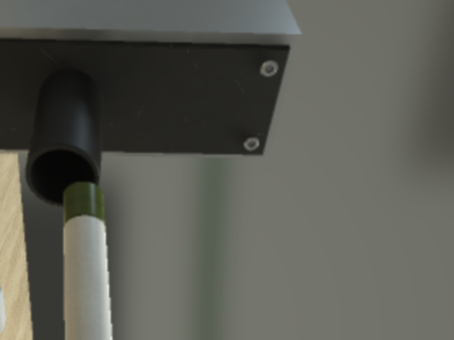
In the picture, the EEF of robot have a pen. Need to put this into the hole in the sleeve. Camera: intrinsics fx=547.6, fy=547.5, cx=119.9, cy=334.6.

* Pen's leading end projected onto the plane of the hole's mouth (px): [84, 177]
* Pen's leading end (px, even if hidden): [83, 194]
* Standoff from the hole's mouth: 7.5 mm
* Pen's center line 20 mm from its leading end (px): [85, 252]
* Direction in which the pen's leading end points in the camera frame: [-0.06, -0.86, 0.51]
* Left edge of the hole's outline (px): [30, 173]
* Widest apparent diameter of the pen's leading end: 32 px
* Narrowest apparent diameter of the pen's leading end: 23 px

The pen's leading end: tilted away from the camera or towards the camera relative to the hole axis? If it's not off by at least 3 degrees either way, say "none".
Towards
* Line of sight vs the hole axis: 36 degrees

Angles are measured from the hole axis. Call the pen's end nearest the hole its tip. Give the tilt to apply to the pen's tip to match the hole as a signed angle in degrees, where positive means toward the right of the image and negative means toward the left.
+5°

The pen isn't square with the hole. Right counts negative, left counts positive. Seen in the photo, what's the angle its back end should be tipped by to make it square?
5°
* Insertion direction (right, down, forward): [0.00, -0.78, 0.62]

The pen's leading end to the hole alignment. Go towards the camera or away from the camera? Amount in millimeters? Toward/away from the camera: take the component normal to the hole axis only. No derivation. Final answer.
1.1 mm away
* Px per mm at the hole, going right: 3.7
